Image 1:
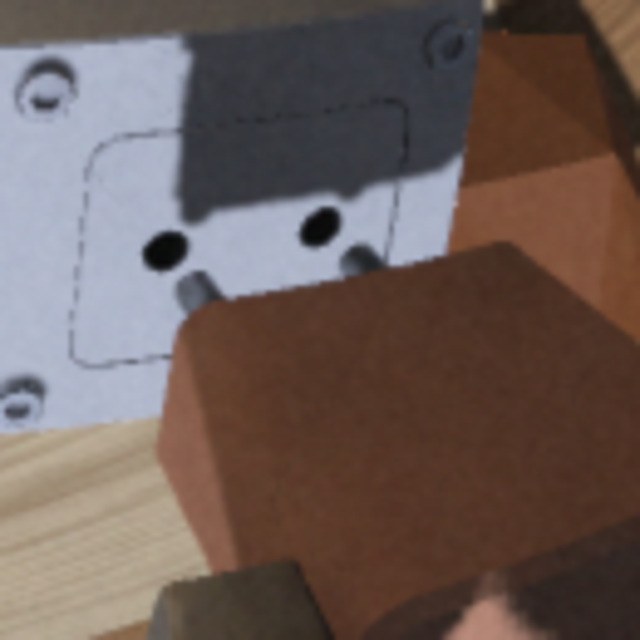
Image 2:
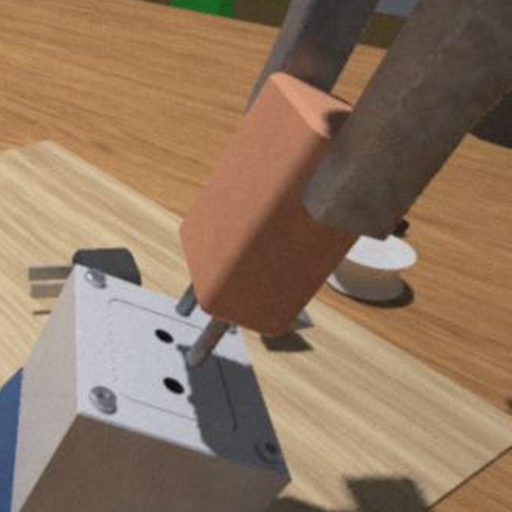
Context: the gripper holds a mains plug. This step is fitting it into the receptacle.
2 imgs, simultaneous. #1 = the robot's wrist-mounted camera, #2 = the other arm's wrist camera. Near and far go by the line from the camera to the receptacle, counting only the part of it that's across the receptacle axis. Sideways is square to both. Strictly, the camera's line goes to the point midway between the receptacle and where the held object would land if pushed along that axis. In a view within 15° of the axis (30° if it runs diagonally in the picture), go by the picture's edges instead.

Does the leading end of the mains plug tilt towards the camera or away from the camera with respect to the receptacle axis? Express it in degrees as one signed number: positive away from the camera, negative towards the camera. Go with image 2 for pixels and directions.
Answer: 0
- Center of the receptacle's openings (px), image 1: (245, 240)
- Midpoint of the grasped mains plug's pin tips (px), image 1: (275, 272)
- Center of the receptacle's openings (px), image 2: (168, 359)
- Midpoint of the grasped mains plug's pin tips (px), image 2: (187, 336)
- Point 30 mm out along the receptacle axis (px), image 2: (230, 267)
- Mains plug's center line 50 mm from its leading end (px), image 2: (306, 160)
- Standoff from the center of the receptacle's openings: 0.86 cm
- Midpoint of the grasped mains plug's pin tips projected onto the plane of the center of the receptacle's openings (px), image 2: (170, 360)
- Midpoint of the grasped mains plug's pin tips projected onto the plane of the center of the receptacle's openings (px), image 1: (247, 236)
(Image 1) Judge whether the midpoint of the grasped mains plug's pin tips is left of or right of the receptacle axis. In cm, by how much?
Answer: Right, 0.04 cm
